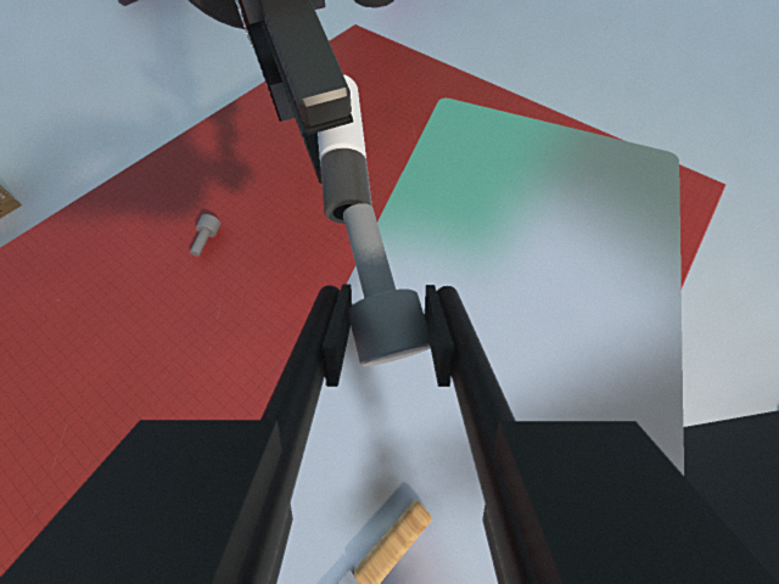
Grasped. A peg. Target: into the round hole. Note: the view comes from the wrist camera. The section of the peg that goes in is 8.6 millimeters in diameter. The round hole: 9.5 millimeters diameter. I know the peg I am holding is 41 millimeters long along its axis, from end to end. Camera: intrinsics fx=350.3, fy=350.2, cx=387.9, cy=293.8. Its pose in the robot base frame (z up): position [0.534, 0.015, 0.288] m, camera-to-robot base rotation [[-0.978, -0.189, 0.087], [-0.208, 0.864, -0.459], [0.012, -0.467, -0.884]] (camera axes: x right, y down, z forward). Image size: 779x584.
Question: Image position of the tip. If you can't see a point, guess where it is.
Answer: (358, 212)
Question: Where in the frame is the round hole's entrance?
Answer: (348, 212)
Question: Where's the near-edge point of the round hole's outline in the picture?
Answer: (347, 204)
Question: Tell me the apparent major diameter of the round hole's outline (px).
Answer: 32 px
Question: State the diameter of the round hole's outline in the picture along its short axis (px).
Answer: 16 px
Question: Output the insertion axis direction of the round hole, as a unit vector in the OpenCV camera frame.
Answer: [-0.12, -0.95, 0.28]
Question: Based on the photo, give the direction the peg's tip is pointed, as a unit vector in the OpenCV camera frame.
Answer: [-0.26, -0.93, 0.27]
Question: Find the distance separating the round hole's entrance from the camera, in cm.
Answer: 10.9 cm
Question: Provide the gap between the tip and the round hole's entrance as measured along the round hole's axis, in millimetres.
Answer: 4.4 mm
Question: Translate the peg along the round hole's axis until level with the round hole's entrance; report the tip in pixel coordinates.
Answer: (356, 198)
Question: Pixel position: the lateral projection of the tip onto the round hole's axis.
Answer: (349, 225)
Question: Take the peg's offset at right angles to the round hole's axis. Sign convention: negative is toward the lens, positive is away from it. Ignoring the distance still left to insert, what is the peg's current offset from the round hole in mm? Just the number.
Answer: -7.4
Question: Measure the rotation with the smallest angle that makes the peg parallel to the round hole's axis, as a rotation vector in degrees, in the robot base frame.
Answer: [0, -2, -8]
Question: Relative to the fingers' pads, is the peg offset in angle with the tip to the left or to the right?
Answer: left
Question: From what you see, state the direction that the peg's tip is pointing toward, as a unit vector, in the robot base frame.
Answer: [0.45, -0.87, 0.19]
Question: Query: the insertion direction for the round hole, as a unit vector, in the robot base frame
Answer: [0.32, -0.93, 0.20]
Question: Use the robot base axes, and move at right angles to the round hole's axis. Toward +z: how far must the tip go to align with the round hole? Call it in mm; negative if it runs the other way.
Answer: -7.2
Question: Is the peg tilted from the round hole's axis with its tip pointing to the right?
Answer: no
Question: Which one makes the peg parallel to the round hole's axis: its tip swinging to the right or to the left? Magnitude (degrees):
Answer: right, 8 deg
